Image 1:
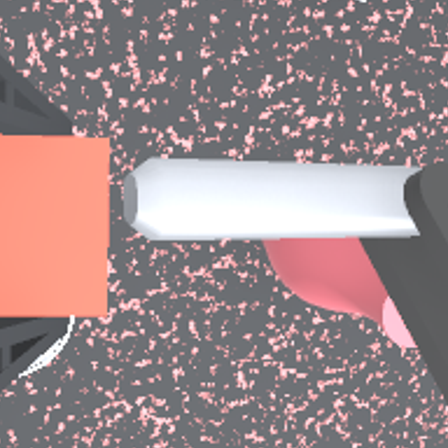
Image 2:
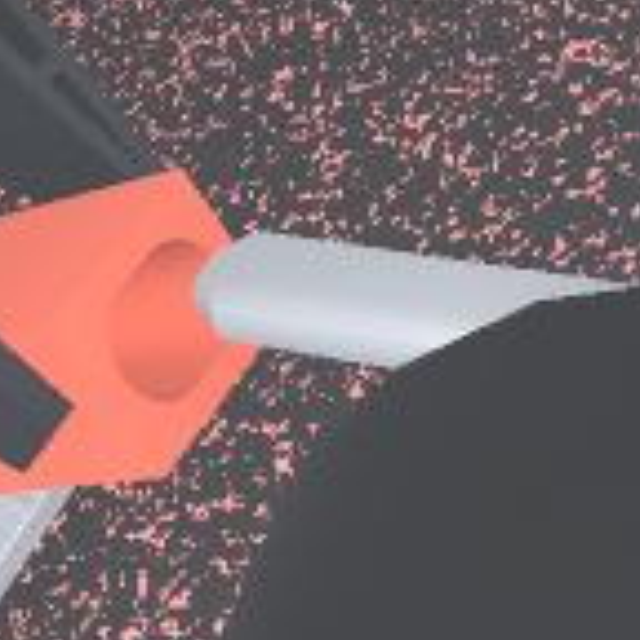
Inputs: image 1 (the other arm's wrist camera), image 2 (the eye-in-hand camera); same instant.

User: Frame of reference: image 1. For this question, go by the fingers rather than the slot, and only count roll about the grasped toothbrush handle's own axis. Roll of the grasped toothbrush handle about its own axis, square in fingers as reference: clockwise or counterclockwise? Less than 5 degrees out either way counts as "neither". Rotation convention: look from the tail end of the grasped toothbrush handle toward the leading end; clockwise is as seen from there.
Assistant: counterclockwise
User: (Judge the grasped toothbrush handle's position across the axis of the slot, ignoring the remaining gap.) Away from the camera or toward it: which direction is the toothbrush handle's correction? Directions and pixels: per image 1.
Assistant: Away from the camera.
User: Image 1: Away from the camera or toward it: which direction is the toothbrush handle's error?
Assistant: Toward the camera.
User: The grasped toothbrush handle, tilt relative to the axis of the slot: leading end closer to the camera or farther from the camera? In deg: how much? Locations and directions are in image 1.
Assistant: 21 degrees closer
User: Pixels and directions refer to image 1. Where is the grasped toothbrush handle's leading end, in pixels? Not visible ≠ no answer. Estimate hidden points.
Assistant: [130, 199]
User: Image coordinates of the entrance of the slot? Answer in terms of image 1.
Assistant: [102, 227]
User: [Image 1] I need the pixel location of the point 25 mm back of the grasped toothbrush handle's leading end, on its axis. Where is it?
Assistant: [258, 200]
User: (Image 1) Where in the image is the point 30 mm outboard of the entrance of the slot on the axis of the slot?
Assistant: [283, 229]
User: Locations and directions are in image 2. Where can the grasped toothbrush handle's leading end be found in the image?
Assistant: [213, 279]
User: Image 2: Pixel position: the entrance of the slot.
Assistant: [172, 320]
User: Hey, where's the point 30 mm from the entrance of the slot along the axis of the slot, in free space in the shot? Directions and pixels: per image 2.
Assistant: [370, 283]
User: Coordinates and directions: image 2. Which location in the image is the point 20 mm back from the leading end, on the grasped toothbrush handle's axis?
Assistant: [374, 305]
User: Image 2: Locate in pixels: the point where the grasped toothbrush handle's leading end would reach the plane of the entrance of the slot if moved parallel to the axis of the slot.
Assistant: [188, 285]
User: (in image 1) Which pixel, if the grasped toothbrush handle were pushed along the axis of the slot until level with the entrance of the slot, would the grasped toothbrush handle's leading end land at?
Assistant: [103, 198]
